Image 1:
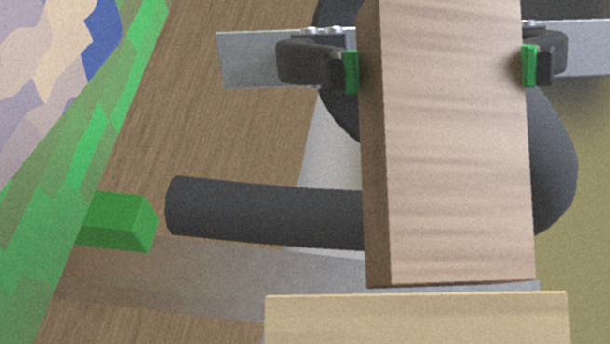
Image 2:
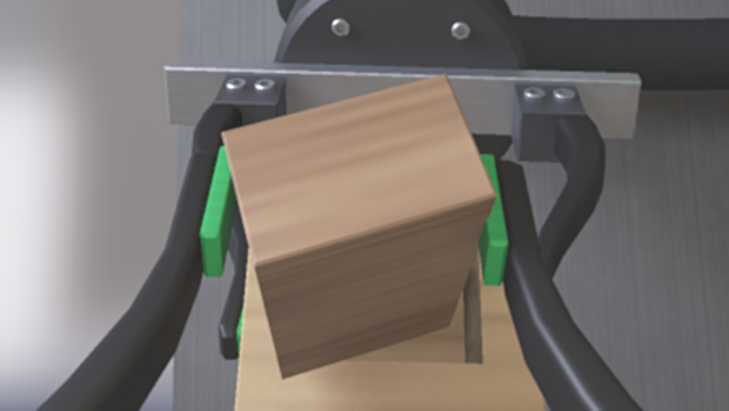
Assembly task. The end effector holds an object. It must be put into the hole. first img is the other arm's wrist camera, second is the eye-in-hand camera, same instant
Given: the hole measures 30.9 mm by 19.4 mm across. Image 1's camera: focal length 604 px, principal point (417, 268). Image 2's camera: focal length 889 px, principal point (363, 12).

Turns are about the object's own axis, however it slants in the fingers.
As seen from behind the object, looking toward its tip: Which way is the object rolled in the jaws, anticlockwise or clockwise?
Anticlockwise

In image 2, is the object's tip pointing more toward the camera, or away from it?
Away

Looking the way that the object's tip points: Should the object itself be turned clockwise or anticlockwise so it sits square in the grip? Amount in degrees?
19° clockwise

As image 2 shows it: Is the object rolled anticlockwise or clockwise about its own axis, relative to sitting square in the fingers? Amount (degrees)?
19° anticlockwise

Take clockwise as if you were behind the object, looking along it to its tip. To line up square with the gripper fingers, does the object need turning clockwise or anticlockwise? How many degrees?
19° clockwise
